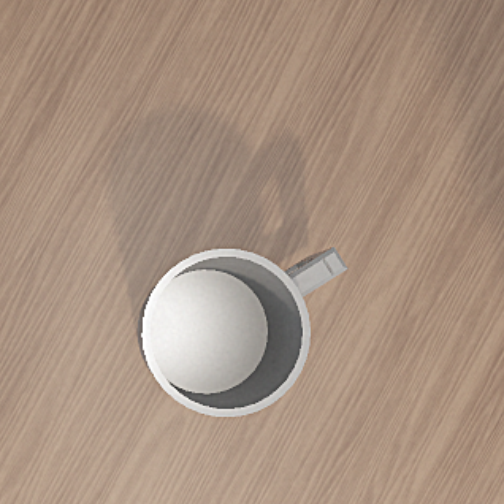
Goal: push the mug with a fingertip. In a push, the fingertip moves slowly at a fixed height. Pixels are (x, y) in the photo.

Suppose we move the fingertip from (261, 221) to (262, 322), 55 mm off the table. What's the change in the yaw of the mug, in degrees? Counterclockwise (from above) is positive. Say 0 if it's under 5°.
-21
